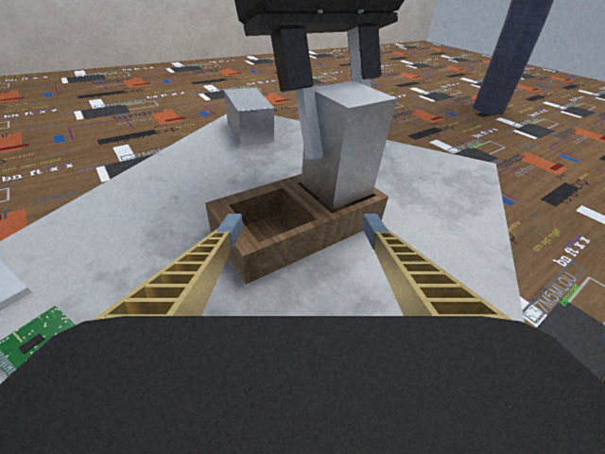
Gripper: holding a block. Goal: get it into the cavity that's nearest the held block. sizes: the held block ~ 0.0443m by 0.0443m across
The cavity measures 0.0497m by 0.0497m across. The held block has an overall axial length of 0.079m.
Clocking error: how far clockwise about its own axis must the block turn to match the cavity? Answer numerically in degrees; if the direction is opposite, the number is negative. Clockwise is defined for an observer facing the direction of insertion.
0

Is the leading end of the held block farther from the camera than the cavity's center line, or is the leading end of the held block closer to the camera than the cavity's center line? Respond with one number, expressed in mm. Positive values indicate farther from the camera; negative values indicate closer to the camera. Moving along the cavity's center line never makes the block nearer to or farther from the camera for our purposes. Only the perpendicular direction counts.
0.0

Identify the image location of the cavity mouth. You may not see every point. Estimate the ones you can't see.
(336, 189)

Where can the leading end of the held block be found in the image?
(336, 188)

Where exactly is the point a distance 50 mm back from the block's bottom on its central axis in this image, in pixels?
(345, 133)

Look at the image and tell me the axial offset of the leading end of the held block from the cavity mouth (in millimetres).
1.0 mm

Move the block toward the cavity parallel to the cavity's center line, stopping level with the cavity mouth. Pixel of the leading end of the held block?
(336, 189)

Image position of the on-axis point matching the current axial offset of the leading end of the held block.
(336, 188)
